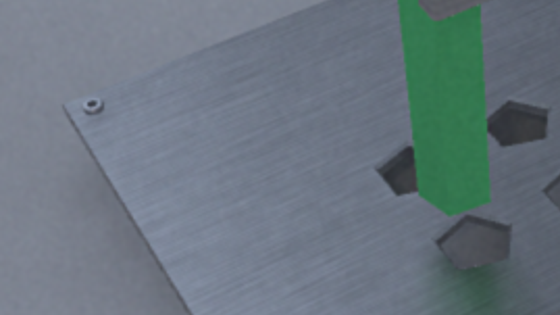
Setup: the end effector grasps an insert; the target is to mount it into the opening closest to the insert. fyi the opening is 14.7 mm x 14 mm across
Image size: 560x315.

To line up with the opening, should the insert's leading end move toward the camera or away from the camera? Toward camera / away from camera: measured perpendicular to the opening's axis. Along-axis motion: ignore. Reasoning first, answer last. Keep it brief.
Tip at (457, 191), opening at (475, 239)
Gap along the axis ≈ 8.7 mm
Pushed straight in, it lands at (460, 222)
Its miss has a component of 18.0 px away from the camera
Scale that way ≈ 3.74 px/mm
Offset = 18.0 / 3.74 = 4.8 mm
So: toward

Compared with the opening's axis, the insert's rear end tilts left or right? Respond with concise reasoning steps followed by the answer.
Tip at (457, 191)
30 mm back along its center line: (446, 60)
If it were straight, that would be at (442, 67)
The difference has a component of 4.8 px right
At about 5.78 px/mm, that's 4.8 / 5.78 = 0.8 mm
Its rear end leans asin(0.8 / 30) = 2° that way, so its tip points left
So: right

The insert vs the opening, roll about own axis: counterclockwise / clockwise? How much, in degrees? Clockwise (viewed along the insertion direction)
13 degrees counterclockwise

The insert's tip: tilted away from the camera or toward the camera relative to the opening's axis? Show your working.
If it were straight, the insert would be seen about 45° from end-on
It's seen about 49° from end-on
Its rear end leans 49 - 45 = 4° away from the camera, so its tip points toward the camera
So: toward

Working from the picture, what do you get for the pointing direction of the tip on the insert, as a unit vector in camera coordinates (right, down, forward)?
[0.00, 0.68, 0.73]

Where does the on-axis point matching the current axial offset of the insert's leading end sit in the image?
(471, 207)
